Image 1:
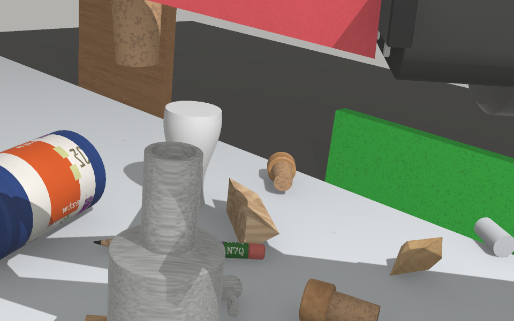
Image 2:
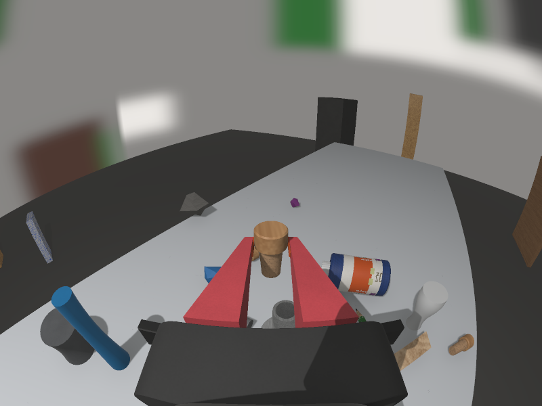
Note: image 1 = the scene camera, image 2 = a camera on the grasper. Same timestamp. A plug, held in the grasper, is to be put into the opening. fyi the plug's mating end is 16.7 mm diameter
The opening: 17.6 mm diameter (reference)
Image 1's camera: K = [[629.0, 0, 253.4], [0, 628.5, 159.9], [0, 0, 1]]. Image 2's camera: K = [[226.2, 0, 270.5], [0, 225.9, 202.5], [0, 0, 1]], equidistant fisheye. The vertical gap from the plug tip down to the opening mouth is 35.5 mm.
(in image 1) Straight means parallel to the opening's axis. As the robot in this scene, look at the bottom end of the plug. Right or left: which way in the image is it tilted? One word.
right
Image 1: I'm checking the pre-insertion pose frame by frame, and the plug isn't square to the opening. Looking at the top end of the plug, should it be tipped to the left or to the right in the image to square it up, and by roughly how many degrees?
To the right, about 3.2°
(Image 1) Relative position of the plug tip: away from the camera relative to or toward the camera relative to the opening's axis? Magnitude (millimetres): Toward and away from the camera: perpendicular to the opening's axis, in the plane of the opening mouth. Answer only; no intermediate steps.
9.5 mm toward
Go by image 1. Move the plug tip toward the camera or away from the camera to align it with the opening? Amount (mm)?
9.5 mm away
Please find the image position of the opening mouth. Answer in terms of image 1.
[174, 151]
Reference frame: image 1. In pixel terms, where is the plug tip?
[137, 62]
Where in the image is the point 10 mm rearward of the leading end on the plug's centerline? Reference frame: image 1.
[137, 33]
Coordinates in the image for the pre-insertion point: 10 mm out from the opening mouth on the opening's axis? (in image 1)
[175, 126]
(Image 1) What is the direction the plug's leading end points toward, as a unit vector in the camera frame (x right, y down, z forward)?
[-0.05, 0.94, 0.35]
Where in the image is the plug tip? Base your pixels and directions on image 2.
[270, 271]
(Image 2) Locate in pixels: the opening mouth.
[286, 310]
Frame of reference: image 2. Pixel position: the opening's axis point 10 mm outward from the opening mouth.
[286, 303]
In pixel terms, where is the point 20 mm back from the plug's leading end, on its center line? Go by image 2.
[270, 251]
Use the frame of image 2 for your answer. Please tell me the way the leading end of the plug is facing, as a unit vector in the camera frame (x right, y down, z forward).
[0.00, 0.91, 0.42]
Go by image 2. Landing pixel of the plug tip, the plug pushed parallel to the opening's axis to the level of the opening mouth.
[270, 299]
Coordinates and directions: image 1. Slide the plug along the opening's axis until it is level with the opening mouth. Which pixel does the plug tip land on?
[133, 157]
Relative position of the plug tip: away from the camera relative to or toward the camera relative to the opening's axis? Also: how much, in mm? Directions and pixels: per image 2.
11.4 mm away
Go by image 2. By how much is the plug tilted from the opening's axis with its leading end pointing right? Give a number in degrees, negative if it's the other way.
0.2
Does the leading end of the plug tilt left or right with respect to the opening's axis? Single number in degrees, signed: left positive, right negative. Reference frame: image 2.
-0.2
